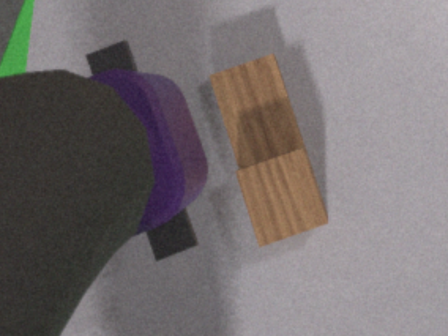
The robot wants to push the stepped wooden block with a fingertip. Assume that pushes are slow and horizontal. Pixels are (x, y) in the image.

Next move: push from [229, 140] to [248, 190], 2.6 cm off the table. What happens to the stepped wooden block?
It slides, and turns counterclockwise by about 15° (seen from above).
